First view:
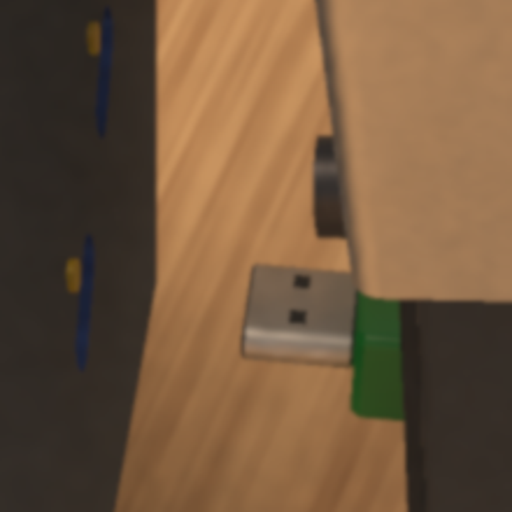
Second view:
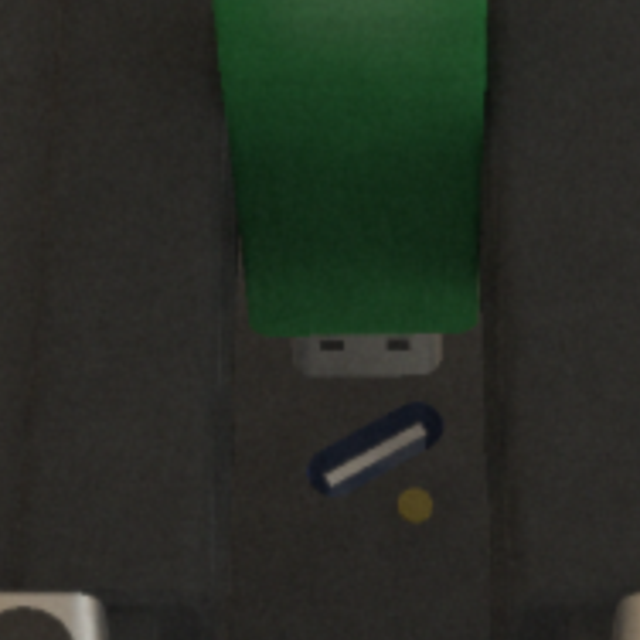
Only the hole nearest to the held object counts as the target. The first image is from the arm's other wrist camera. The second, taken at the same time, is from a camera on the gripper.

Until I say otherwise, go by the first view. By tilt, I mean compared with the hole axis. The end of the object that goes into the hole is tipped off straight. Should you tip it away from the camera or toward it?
away

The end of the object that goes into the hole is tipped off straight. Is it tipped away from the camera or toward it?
toward

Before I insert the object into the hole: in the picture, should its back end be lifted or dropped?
Lifted

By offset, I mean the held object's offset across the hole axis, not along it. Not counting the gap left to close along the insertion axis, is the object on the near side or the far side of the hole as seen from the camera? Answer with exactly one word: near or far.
far

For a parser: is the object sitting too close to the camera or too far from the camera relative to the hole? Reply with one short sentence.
It is too far from the camera.
